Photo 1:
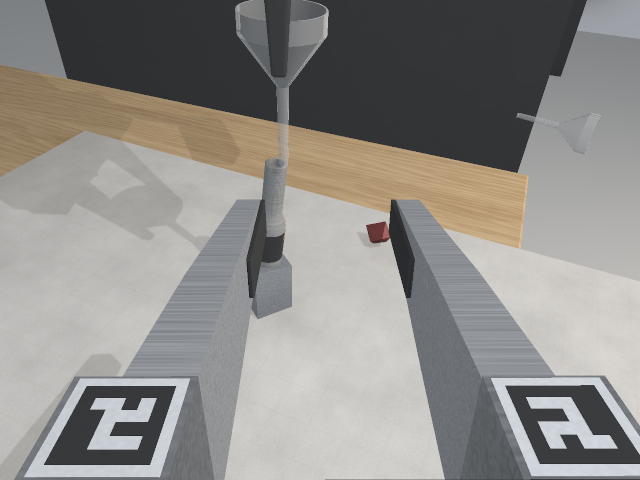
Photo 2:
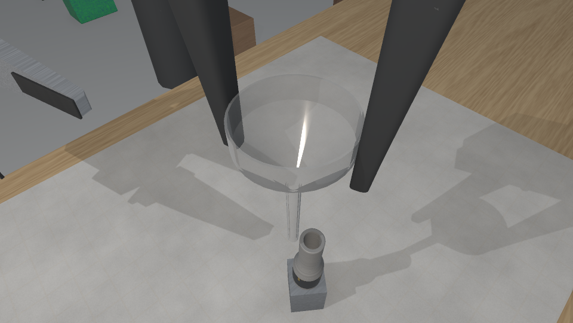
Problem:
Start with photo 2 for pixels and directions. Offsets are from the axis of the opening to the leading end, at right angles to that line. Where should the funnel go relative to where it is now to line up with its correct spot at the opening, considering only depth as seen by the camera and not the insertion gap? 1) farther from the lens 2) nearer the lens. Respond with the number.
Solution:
1
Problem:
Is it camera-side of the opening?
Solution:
Yes.
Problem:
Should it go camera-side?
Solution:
No.
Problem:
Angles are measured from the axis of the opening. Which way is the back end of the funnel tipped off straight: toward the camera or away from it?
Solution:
The back end is tipped away from the camera.
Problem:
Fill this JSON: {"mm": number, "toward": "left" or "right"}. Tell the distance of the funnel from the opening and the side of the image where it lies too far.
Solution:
{"mm": 9.4, "toward": "left"}
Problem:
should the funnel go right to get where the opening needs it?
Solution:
yes
